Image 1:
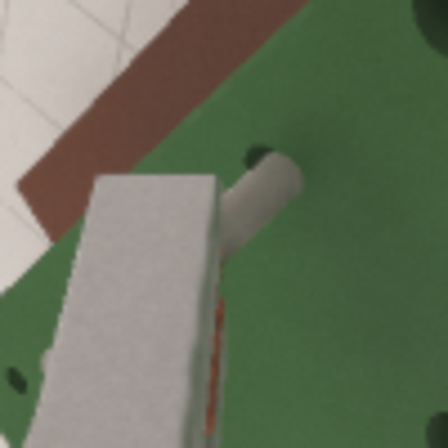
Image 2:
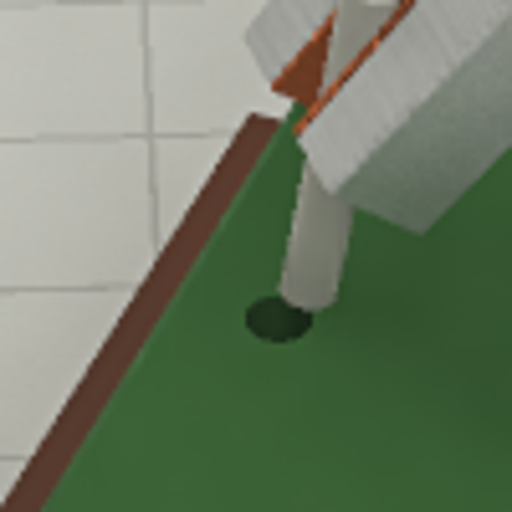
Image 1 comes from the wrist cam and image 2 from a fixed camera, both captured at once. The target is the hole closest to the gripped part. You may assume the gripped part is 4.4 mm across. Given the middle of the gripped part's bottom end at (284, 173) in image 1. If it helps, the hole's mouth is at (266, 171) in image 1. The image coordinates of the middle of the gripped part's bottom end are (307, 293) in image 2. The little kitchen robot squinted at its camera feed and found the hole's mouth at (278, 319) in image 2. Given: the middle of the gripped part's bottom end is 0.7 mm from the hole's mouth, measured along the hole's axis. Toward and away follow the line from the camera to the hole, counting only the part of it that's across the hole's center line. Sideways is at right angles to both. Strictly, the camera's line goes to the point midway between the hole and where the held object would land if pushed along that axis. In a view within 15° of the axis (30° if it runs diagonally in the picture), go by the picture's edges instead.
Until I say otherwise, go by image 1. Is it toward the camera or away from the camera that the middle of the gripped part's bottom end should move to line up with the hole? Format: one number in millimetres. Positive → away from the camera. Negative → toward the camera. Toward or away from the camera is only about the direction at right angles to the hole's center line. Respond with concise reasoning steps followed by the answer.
Image 1: tip at (284, 173), hole at (266, 171)
Image 2: tip at (307, 293), hole at (278, 319)
Let g be the gap along the axis, d the offset away from image 1's camera, and s the offset downward in image 1
s ≈ 1.0 mm
In image 1 it looks -1.3 mm out along the axis: 0.78 g + 0.63 d = -1.3
In image 2 it looks 2.0 mm out along the axis: 0.73 g - 0.62 d - 0.28 s = 2.0
Solving: g = 0.7 mm, d = -2.9 mm
So: 2.9
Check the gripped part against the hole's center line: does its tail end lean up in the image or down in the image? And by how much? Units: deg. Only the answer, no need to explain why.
down, 7°
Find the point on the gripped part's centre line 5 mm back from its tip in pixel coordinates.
(252, 202)
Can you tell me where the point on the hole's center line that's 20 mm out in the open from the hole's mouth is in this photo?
(105, 275)
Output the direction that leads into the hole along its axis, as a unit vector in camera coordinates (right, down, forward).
[0.63, -0.29, 0.72]
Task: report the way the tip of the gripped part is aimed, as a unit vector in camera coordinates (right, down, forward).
[0.53, -0.36, 0.76]
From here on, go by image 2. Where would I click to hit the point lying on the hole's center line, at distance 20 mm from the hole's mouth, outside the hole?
(284, 116)
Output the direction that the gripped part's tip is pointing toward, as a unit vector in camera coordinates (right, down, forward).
[-0.09, 0.72, 0.69]
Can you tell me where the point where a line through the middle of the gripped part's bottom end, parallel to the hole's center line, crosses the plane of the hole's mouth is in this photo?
(307, 300)
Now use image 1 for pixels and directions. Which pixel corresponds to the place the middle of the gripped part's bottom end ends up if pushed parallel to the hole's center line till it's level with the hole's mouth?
(289, 169)
